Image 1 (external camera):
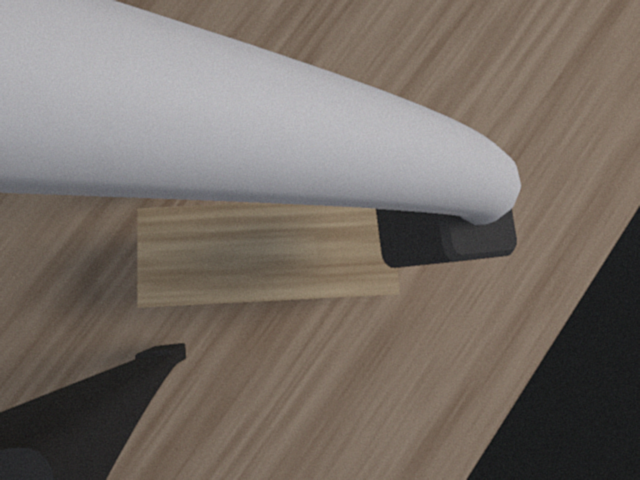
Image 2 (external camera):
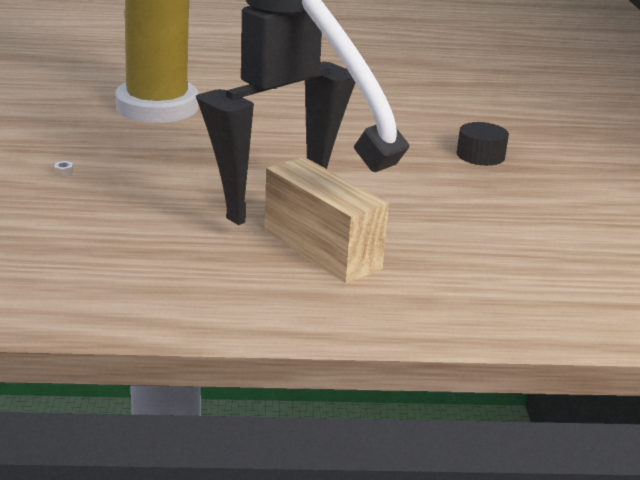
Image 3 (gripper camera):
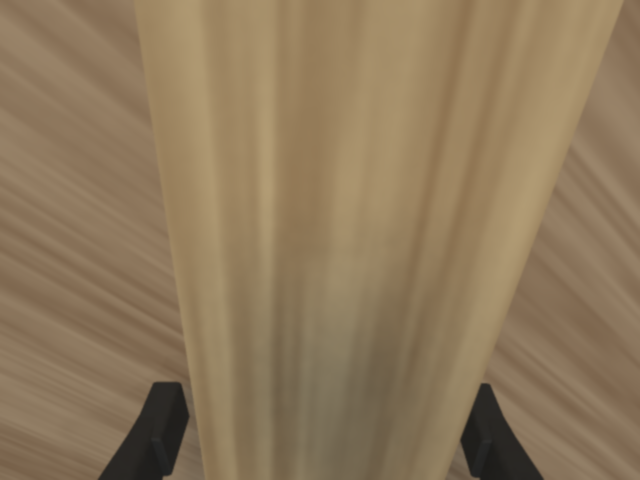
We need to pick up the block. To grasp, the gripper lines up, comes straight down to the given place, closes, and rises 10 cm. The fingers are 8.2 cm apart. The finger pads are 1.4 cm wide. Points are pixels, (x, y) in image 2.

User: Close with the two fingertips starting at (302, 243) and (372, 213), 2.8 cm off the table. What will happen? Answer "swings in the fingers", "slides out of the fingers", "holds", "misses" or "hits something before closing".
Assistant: holds
